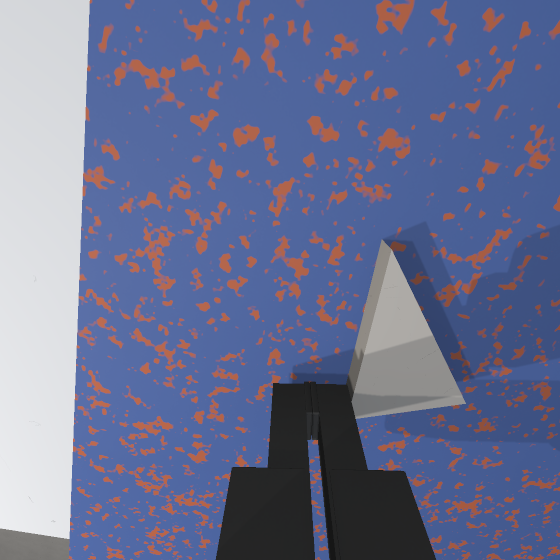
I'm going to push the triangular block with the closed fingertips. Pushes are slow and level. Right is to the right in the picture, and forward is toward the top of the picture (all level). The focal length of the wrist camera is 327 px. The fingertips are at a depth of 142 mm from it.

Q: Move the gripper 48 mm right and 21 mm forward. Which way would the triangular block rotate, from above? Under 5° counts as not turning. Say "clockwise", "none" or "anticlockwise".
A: anticlockwise
